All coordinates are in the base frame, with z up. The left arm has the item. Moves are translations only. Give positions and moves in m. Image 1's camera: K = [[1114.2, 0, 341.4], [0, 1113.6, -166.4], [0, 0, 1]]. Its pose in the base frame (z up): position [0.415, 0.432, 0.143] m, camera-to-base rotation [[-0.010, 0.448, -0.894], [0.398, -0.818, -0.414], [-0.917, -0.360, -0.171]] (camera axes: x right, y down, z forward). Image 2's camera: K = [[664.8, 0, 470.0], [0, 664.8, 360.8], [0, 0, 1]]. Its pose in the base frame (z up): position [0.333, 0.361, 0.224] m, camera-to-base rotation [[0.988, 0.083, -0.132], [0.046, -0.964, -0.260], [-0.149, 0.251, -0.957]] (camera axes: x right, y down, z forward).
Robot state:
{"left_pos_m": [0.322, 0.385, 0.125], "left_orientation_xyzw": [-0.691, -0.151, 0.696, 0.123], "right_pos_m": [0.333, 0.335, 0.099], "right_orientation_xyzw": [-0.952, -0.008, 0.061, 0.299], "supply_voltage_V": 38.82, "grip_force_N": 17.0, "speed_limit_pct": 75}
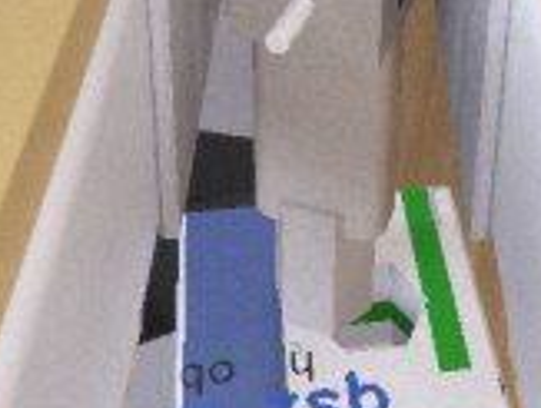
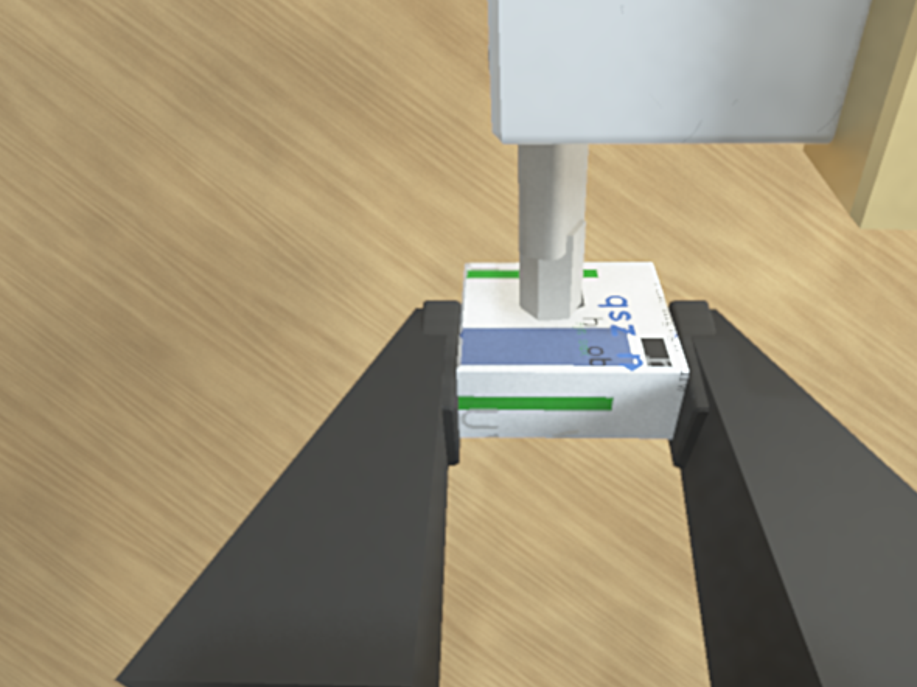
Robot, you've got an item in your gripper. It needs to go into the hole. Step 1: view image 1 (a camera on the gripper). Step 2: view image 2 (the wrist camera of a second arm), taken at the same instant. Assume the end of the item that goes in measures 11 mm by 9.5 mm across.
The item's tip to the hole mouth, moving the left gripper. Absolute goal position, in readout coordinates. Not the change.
[0.322, 0.386, 0.120]

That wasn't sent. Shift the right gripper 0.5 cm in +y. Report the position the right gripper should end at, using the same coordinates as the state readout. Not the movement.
[0.333, 0.340, 0.099]
